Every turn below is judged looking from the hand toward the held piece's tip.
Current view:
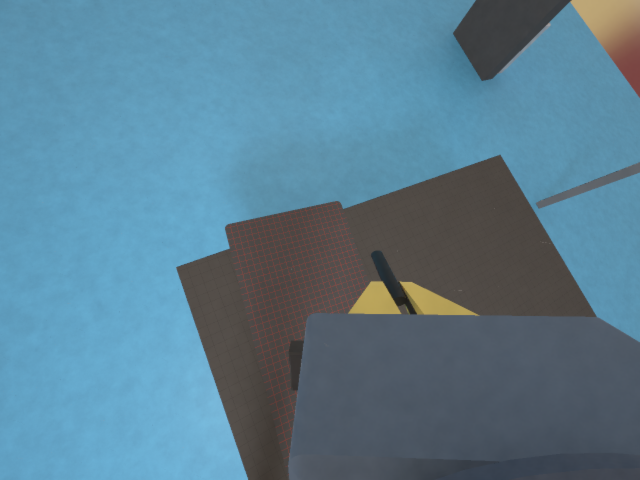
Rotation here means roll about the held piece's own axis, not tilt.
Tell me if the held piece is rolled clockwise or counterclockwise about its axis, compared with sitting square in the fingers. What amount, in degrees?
Counterclockwise, 18°
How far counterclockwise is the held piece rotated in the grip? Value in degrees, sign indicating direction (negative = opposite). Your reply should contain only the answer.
18
